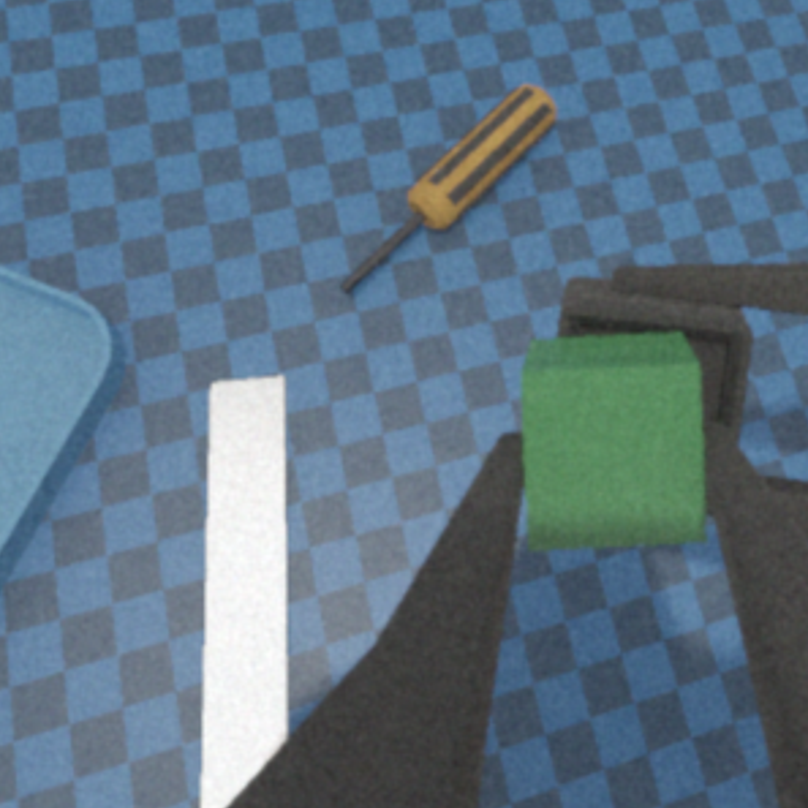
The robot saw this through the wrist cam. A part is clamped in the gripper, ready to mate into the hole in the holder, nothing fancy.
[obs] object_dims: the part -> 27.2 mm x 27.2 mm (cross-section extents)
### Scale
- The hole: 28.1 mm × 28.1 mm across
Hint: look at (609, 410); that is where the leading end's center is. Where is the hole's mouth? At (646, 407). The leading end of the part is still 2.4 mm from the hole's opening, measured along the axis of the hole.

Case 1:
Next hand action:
Swing the part's rear end 8° away from the camera, pivoting on its leading end. Roll it 9° clockwise, as seen from its rear end. Move the part 6.8 mm right and 0.7 mm away from the camera. Then slide it straight in.
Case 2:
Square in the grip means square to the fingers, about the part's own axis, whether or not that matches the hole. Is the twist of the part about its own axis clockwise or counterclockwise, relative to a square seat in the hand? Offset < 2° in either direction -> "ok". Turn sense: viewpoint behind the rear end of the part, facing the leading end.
ok
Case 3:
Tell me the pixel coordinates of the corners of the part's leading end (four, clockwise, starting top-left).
(531, 339), (681, 332), (687, 481), (537, 488)
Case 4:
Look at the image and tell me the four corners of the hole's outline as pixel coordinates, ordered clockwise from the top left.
(578, 325), (731, 342), (712, 487), (562, 471)
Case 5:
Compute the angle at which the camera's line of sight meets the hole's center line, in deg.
21°
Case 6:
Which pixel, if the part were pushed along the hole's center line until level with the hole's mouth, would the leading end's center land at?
(609, 405)
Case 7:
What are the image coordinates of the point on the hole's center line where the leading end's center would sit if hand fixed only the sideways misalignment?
(646, 412)
